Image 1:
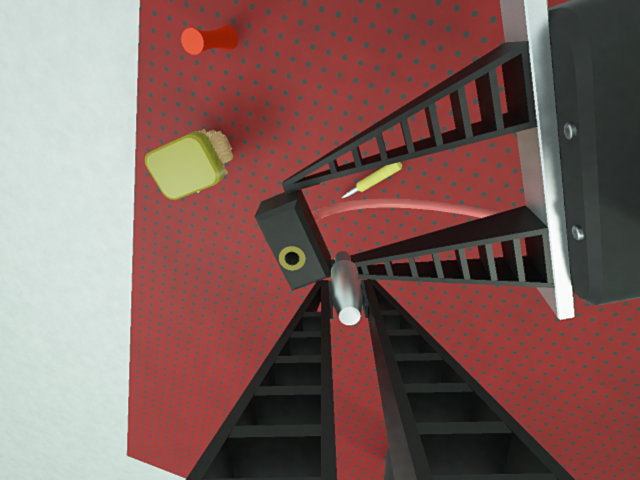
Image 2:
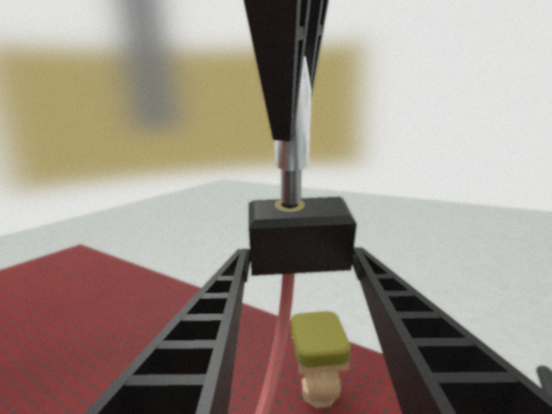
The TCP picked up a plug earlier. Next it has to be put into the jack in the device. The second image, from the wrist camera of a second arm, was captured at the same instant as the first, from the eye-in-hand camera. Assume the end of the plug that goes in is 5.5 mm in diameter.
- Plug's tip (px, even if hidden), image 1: (342, 257)
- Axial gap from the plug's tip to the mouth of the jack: 11 mm
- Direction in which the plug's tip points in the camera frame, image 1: [0.00, -0.39, 0.92]

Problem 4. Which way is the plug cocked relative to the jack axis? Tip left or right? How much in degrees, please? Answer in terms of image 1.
0 degrees
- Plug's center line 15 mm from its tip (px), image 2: (291, 148)
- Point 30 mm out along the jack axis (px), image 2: (290, 113)

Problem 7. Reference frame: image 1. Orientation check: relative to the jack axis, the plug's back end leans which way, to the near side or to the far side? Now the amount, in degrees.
0 degrees

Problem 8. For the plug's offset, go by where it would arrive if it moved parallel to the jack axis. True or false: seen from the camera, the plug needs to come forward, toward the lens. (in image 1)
False

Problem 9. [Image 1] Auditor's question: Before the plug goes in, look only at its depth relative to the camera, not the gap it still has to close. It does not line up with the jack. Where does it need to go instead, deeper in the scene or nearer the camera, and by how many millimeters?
Deeper in the scene, 6 mm
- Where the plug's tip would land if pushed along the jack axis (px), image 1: (340, 244)
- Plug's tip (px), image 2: (291, 202)
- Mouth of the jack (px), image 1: (292, 258)
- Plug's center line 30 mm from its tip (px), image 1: (348, 303)
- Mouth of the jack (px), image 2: (289, 204)

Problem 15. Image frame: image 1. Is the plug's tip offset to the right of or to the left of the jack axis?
Right

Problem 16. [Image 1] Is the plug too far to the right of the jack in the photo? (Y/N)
Y
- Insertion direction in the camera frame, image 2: [0.01, 0.88, 0.48]
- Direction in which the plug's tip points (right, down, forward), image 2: [0.01, 0.88, 0.48]
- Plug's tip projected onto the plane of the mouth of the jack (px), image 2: (290, 236)

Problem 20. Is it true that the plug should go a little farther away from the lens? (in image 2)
Yes

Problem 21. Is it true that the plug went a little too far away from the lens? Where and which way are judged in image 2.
No
